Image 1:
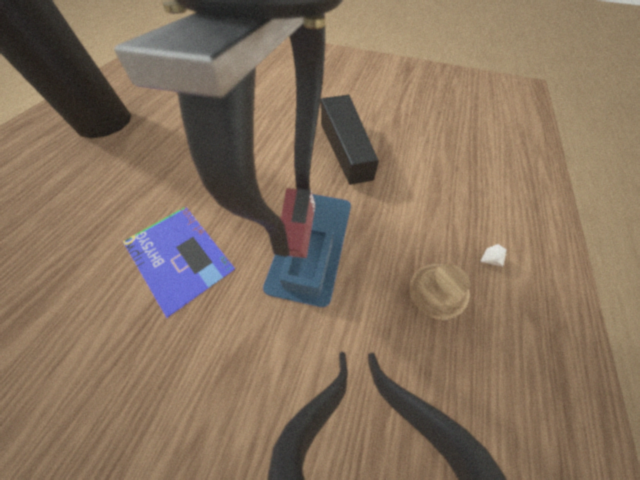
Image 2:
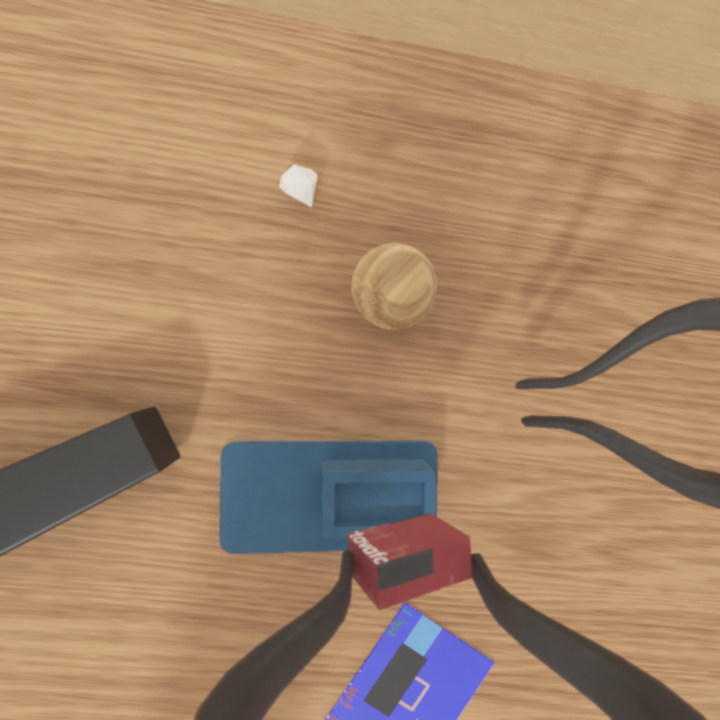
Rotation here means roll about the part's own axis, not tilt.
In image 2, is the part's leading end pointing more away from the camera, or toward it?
away
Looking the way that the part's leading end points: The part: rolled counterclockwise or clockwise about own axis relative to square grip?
counterclockwise
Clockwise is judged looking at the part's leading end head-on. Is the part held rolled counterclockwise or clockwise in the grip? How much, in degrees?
clockwise, 4 degrees
